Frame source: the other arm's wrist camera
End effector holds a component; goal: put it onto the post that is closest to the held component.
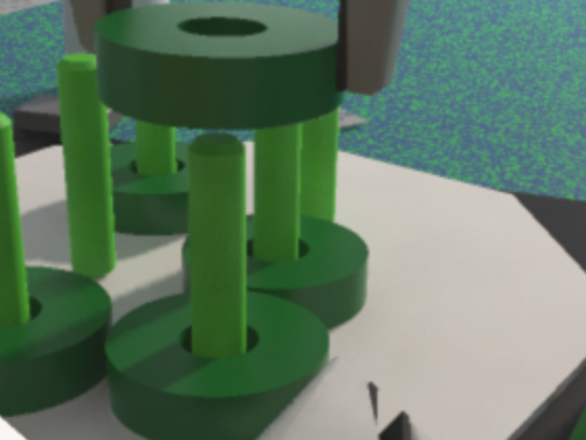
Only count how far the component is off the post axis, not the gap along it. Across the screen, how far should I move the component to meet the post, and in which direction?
1 mm to the left
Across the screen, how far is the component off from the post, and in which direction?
1 mm to the right
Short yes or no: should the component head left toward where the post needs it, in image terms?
Yes
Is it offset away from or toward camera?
Away
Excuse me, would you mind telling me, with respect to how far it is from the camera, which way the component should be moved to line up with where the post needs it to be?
Nearer the camera
